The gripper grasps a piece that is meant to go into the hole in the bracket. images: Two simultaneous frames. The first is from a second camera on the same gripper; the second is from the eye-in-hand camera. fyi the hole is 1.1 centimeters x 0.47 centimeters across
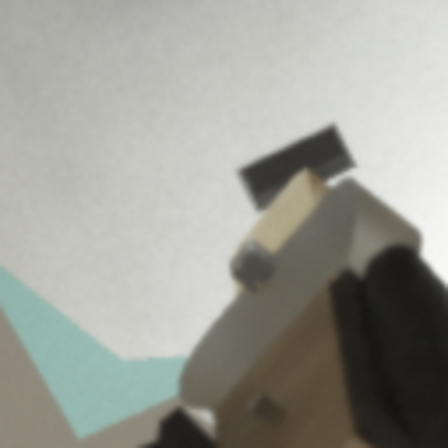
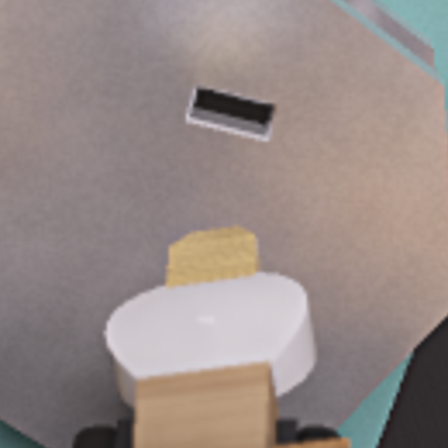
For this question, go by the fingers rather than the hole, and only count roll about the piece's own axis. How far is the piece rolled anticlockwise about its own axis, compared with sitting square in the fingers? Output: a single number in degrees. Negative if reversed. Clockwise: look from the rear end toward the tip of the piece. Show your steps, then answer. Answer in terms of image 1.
Across its tip, its midline runs from [265, 230] to [305, 183]
Square in the fingers, that would run from [261, 226] to [308, 187]
So it's rolled about 9° anticlockwise
So: 9
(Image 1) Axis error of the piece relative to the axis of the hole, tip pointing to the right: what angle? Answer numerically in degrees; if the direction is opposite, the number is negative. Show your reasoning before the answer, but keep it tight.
Tip at [285, 207]
30 mm back along its center line: [302, 339]
If it were straight, that would be at [302, 339]
The difference has a component of 0.0 px to the left
At about 13.08 px/mm, that's 0.0 / 13.08 = 0.0 mm
Its rear end leans asin(0.0 / 30) = 0° that way
So: 0
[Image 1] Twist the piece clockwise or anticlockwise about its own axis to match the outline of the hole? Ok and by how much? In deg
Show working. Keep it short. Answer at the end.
Across its tip, its midline runs from [265, 230] to [305, 183]
Matched to the hole, that would run from [256, 220] to [313, 193]
So it's rolled about 24° anticlockwise
So: 24 degrees clockwise
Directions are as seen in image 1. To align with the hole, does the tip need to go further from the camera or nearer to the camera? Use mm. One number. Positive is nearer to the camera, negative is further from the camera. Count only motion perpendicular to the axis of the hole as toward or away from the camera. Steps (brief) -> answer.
Image 1: tip at [285, 207], hole at [295, 167]
Image 2: tip at [216, 237], hole at [232, 113]
Let g be the gap along the axis, d the offset away from image 1's camera, and s the offset to the right in image 1
s ≈ -1.6 mm
In image 1 it looks 3.4 mm out along the axis: 0.32 g + 0.95 d + 0.01 s = 3.4
In image 2 it looks 15.4 mm out along the axis: 0.39 g - 0.78 d - 0.48 s = 15.4
Solving: g = 26.7 mm, d = -5.4 mm
So: -5.4
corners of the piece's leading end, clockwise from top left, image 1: [295, 176], [315, 191], [274, 237], [255, 222]
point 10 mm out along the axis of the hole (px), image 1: [300, 199]
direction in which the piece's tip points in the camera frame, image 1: [0.00, -0.31, 0.95]
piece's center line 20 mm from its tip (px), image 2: [212, 319]
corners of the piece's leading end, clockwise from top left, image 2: [191, 232], [237, 225], [240, 242], [194, 248]
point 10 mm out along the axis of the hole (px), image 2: [231, 143]
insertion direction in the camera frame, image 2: [0.00, -0.47, 0.88]
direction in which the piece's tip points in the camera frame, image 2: [0.00, -0.47, 0.88]
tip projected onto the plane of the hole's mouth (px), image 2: [220, 149]
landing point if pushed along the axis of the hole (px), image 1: [274, 121]
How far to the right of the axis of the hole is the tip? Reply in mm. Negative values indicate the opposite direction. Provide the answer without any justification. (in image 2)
-1.5
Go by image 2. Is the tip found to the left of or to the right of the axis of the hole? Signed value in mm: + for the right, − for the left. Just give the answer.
-1.5
